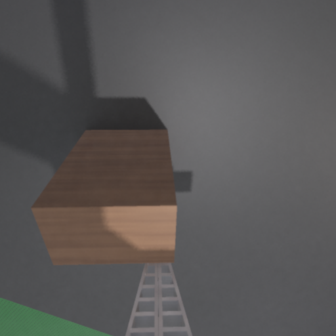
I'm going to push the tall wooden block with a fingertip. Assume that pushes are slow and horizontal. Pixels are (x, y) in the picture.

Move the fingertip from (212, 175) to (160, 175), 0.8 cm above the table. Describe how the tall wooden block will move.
It slides, and turns clockwise by about 10° (seen from above).
